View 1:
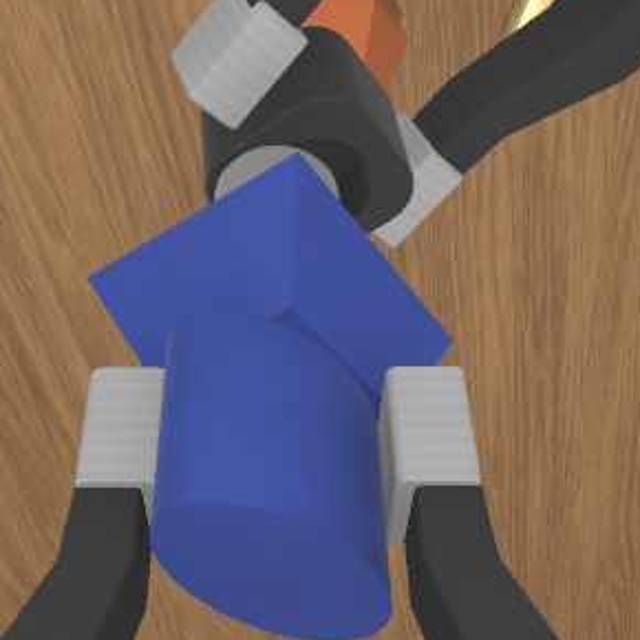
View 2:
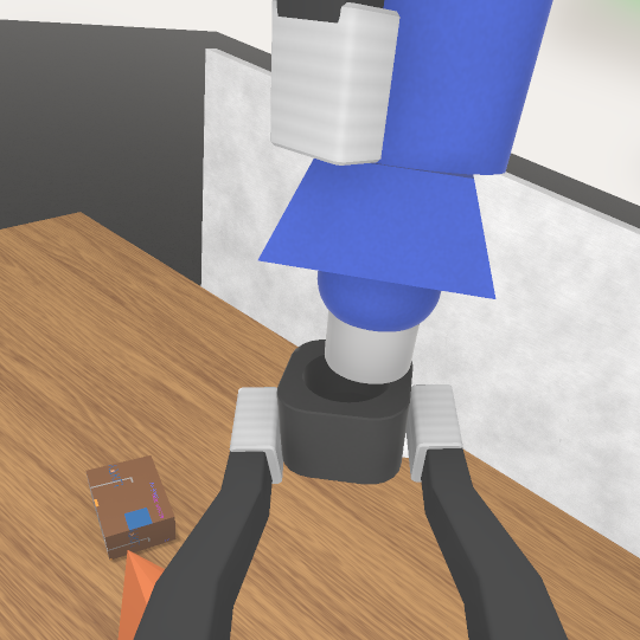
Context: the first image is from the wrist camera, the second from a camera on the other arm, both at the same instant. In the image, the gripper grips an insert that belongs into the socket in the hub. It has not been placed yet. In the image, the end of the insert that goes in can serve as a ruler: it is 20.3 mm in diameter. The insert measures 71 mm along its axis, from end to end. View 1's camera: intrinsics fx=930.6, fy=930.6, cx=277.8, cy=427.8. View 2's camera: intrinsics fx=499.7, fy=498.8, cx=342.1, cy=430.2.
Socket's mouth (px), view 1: (311, 190)
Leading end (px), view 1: (276, 195)
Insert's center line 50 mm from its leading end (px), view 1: (277, 437)
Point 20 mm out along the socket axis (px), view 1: (327, 275)
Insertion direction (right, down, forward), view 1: [-0.10, -0.80, 0.59]
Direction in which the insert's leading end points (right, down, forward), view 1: [0.00, -0.79, 0.61]
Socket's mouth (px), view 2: (347, 375)
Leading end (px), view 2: (367, 361)
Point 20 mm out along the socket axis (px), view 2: (350, 294)
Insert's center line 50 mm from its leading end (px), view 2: (405, 111)
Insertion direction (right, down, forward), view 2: [-0.02, 0.75, 0.66]
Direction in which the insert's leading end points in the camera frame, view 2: [-0.10, 0.78, 0.62]
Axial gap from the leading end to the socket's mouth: 1.3 mm
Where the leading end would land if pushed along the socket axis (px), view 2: (366, 365)
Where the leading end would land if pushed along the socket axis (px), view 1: (275, 190)

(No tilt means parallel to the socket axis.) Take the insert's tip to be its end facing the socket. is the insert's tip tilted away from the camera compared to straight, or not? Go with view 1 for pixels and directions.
yes

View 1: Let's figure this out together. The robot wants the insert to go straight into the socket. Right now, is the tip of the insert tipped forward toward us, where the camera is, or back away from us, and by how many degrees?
Back away from us, 2.2 degrees.

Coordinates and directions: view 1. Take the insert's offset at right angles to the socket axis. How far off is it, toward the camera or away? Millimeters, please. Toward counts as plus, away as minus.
+1.4 mm

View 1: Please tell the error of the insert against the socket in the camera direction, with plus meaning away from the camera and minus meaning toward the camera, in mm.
-1.4 mm

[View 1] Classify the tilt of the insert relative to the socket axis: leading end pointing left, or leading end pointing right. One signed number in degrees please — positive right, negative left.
5.1

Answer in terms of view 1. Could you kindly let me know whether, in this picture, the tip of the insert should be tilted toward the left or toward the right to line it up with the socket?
The tip should be tilted toward the left.

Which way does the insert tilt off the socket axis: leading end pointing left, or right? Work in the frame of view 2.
Left
